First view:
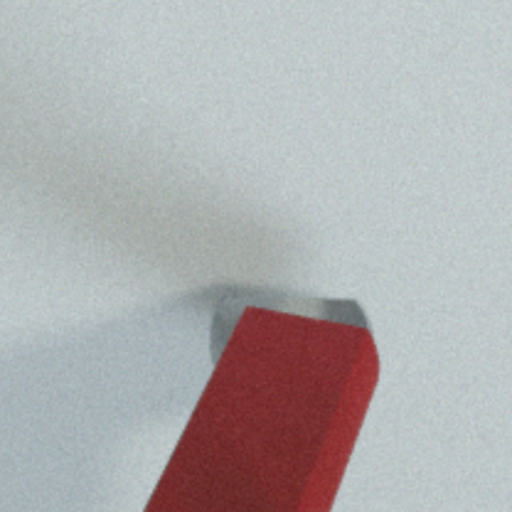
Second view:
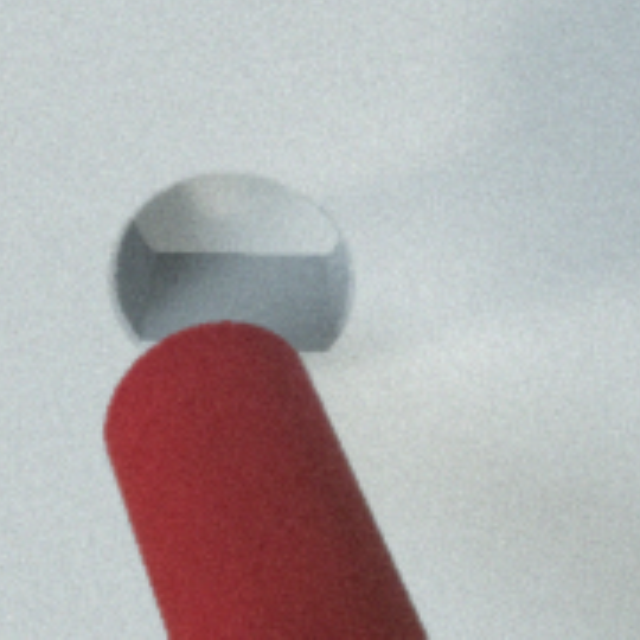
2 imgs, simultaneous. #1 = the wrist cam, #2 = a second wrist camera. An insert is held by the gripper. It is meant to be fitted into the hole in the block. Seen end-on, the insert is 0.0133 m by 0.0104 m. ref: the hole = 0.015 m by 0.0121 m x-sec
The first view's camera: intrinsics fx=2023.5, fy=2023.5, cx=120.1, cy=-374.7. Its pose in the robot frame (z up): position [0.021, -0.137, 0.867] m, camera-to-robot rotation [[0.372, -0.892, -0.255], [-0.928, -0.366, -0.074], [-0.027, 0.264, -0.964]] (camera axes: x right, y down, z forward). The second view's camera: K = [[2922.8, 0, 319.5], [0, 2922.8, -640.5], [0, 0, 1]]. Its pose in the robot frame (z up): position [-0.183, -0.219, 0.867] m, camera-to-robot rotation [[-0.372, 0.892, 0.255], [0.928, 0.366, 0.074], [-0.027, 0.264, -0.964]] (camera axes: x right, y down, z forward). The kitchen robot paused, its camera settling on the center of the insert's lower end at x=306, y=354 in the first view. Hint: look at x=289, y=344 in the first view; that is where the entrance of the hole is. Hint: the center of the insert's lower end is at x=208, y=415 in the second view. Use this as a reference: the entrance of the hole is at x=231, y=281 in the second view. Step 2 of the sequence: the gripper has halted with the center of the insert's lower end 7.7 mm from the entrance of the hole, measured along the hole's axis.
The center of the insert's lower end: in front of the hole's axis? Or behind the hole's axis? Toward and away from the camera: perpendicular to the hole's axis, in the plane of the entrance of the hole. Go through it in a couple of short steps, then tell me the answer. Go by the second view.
The second view: tip at x=208, y=415, hole at x=231, y=281
The first view: tip at x=306, y=354, hole at x=289, y=344
Let g be the gap along the axis, d the offset away from the second view's camera, and s the offset to the right in the second view
s ≈ -0.6 mm
In the second view it looks 7.9 mm out along the axis: 0.54 g + 0.84 d = 7.9
In the first view it looks 0.9 mm out along the axis: 0.57 g - 0.8 d - 0.16 s = 0.9
Solving: g = 7.7 mm, d = 4.5 mm
So: Behind

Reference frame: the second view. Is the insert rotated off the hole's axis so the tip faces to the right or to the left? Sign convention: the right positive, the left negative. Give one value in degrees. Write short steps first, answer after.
Tip at x=208, y=415
10 mm back along its center line: x=249, y=519
If it were straight, that would be at x=197, y=520
The difference has a component of 51.6 px to the right
At about 17.16 px/mm, that's 51.6 / 17.16 = 3.0 mm
Its back end leans asin(3.0 / 10) = 17° that way, so its tip points to the left
So: -17

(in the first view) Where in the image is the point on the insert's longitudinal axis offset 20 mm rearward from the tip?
x=245, y=495

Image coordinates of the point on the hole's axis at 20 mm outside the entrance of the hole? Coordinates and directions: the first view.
x=302, y=490

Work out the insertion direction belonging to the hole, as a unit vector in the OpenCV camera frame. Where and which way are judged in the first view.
[0.03, -0.26, 0.96]

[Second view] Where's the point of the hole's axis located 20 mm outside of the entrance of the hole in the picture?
x=211, y=481

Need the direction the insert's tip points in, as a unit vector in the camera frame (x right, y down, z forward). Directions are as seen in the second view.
[-0.27, -0.28, 0.92]

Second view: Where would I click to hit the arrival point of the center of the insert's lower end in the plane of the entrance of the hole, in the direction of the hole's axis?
x=216, y=341

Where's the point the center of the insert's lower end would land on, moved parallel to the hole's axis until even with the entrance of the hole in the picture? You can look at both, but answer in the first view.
x=301, y=303

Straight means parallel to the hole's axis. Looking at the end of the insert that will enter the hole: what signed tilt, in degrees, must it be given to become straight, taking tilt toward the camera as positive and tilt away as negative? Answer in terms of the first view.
3°

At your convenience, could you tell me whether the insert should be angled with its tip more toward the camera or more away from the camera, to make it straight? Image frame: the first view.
Toward
